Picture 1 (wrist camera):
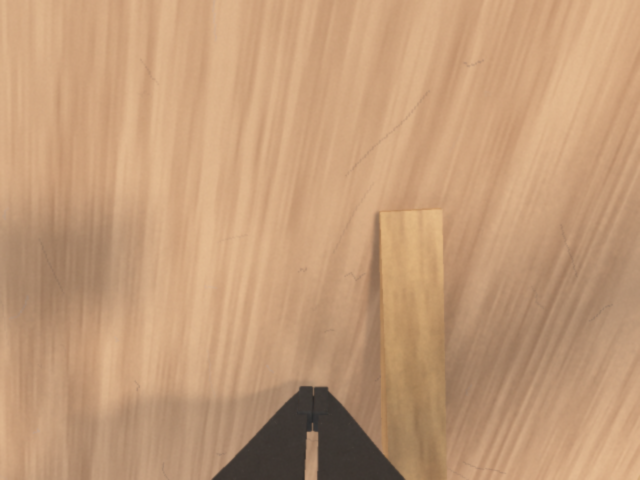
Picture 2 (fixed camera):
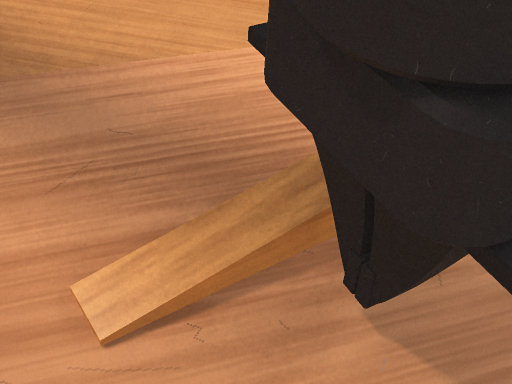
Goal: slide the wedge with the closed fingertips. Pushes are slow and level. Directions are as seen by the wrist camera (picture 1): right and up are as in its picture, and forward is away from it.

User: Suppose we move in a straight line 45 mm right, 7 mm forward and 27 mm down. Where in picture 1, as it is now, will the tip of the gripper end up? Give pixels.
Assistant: (409, 445)

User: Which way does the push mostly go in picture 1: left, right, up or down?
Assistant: right

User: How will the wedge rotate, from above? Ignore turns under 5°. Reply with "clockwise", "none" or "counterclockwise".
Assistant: counterclockwise

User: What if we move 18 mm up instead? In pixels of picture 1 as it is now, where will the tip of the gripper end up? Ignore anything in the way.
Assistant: (313, 355)

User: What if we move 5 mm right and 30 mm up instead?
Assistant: (324, 329)

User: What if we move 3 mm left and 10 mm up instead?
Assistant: (307, 372)
